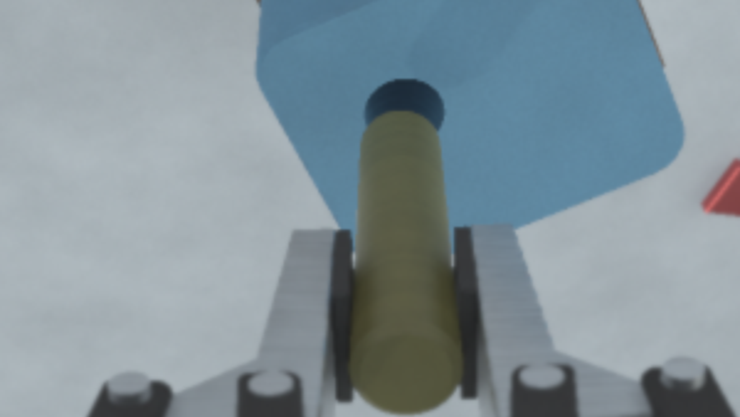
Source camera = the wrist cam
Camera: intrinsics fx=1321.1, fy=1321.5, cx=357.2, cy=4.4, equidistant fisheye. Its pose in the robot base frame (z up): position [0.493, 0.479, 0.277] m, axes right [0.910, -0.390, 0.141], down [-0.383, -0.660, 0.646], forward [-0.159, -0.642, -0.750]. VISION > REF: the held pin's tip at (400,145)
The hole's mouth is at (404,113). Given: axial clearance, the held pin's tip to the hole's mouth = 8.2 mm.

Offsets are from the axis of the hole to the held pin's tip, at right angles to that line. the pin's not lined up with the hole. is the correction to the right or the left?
to the right
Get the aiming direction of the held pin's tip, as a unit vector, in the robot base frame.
[-0.03, -0.44, -0.90]
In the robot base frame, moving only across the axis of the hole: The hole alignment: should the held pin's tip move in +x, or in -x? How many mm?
+x, 1.7 mm
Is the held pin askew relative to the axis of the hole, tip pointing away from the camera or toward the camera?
Away
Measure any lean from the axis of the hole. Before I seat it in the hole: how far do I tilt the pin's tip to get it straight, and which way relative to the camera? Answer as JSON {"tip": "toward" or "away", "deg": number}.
{"tip": "toward", "deg": 10}
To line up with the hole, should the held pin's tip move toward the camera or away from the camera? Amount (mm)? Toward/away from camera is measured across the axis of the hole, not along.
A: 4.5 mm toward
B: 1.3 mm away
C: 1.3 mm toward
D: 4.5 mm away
C
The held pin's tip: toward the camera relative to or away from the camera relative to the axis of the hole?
Away
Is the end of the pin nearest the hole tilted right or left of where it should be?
right
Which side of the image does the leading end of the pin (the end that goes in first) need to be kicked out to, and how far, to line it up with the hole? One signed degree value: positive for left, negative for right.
2°
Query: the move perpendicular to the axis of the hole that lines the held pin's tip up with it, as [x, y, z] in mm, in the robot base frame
[1.7, 0.8, -0.2]
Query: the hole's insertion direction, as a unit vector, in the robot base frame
[0.00, -0.27, -0.96]
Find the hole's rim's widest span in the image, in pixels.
81 px
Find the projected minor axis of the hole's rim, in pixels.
69 px
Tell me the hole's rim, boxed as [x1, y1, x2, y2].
[364, 78, 444, 147]
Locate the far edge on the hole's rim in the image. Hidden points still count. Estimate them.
(408,147)
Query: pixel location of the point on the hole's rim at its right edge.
(444,109)
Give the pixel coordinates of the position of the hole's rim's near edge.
(400,78)
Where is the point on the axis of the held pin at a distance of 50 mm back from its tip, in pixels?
(404,283)
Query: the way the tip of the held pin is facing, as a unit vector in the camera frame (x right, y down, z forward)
[0.02, -0.28, 0.96]
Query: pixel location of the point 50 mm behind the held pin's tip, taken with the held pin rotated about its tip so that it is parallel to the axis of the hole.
(420,336)
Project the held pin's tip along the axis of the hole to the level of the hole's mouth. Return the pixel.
(397,120)
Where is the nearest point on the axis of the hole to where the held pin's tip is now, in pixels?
(407,138)
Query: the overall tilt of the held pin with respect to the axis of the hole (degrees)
11 degrees
